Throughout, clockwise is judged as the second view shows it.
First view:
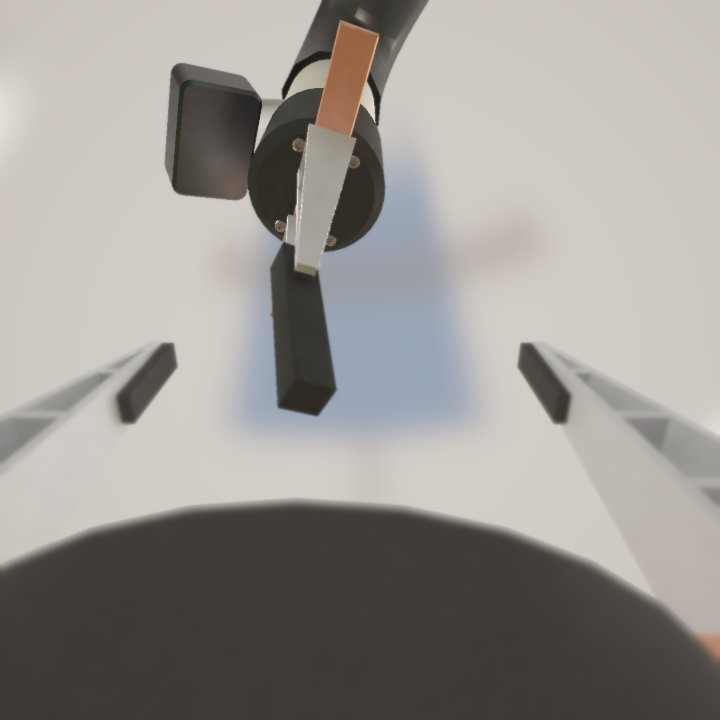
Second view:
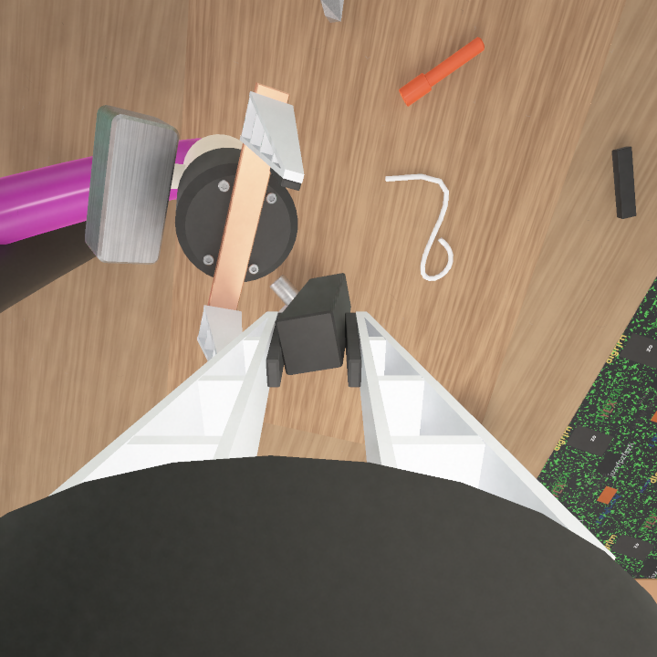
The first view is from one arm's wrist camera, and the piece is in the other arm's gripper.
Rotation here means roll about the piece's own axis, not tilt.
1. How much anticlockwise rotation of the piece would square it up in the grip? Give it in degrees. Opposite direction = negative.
-11
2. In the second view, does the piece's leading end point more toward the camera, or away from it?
Away
